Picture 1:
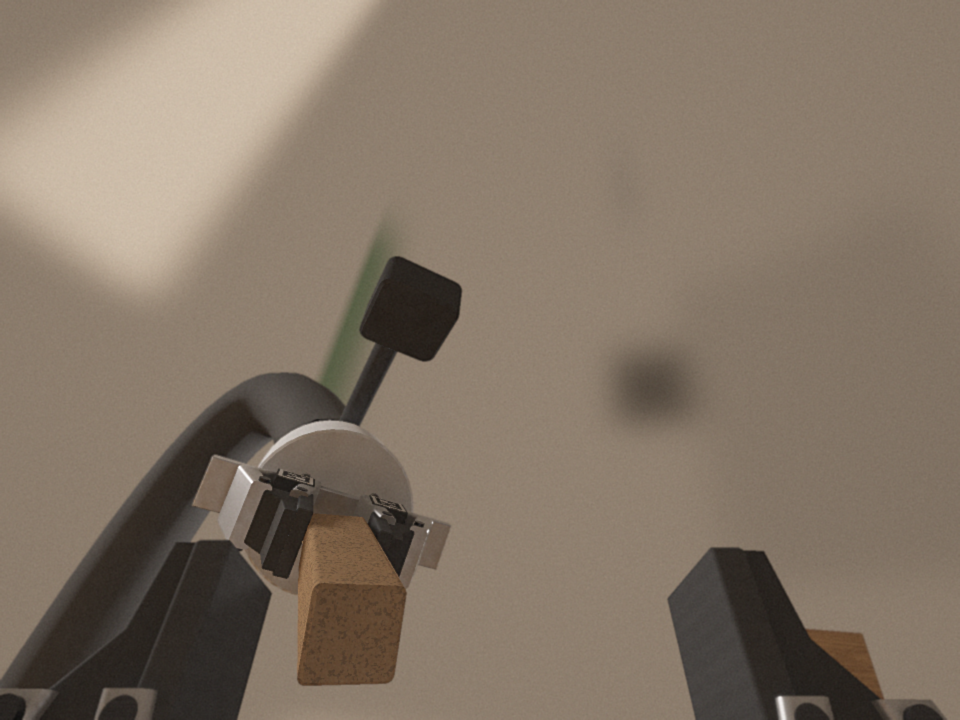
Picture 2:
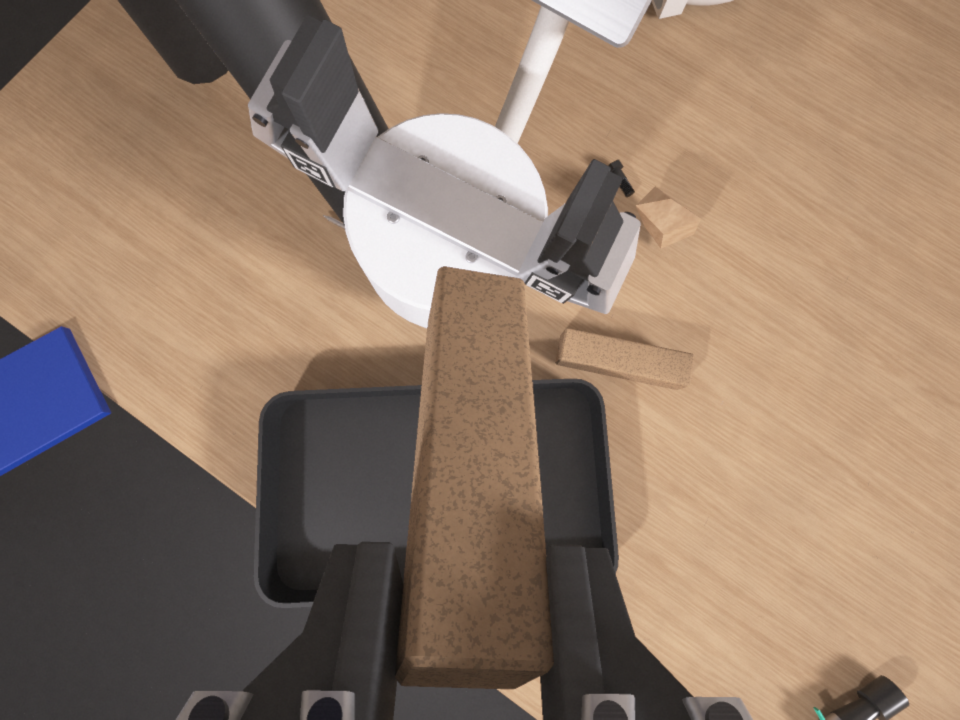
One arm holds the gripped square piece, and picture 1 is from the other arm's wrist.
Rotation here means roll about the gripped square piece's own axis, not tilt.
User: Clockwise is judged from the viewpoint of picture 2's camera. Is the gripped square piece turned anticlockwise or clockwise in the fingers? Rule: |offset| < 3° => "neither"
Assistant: Clockwise
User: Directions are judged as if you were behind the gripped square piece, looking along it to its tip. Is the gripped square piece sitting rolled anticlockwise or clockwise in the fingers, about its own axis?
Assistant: Clockwise
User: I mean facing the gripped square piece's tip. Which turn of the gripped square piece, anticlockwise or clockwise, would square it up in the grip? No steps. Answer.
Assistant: Clockwise
